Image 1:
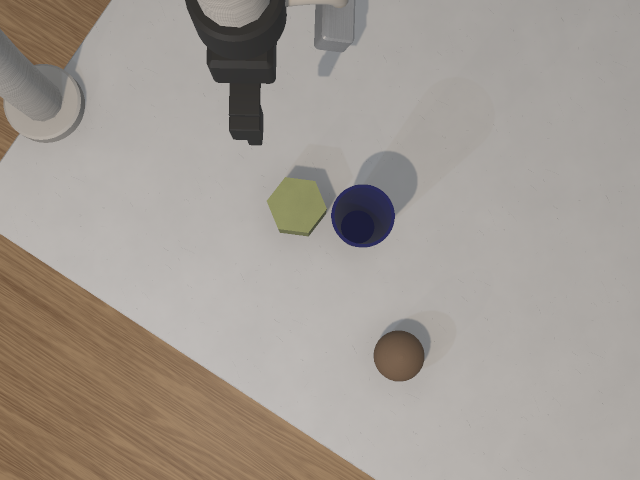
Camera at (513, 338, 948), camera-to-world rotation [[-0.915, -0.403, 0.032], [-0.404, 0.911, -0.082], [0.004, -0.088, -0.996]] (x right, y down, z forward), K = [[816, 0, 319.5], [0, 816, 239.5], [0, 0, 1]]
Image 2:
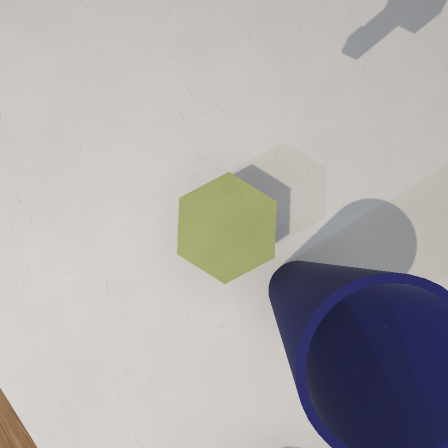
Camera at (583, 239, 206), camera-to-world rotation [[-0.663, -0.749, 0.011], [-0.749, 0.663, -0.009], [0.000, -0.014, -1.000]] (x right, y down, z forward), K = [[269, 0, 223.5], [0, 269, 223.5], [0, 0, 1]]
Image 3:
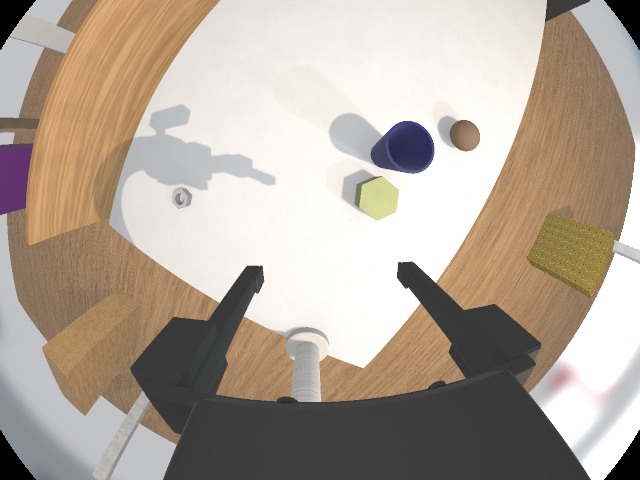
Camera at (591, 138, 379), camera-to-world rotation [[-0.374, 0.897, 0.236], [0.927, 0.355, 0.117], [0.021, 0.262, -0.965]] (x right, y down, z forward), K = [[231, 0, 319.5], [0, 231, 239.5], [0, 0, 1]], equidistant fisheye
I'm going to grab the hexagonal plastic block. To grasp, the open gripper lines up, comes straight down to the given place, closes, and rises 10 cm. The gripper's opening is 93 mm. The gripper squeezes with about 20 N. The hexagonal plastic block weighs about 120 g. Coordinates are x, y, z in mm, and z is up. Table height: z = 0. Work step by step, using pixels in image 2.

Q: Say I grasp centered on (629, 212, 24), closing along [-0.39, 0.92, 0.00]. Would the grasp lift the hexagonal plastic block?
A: Open fingertips: (179, 212) and (238, 89)
Their height above the table: 24 mm
Way in: a finger hits the hexagonal plastic block at (178, 213).
Answer: No
